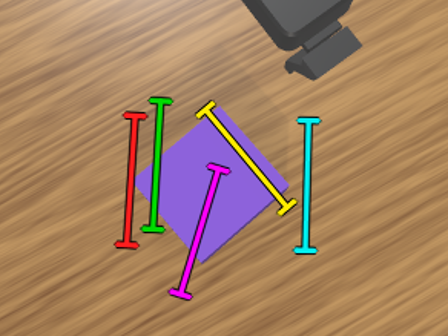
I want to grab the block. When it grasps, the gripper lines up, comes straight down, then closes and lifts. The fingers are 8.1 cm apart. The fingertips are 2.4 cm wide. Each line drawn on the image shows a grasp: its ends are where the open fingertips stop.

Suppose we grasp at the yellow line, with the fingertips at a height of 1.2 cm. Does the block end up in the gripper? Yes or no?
Yes
